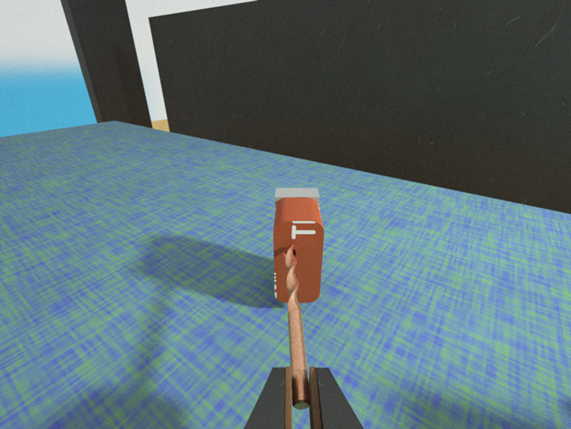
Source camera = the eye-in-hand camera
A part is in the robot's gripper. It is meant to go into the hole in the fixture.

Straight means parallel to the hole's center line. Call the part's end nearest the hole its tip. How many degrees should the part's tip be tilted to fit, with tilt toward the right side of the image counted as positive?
2°
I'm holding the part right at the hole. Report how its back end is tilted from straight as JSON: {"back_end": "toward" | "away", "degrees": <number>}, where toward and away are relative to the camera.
{"back_end": "away", "degrees": 6}
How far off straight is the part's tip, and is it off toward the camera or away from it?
6°, toward the camera
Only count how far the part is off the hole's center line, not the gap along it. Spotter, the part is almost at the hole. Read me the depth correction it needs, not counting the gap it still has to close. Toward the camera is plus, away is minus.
-5 mm
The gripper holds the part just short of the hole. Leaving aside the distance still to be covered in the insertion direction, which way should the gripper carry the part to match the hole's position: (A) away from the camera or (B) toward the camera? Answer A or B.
A
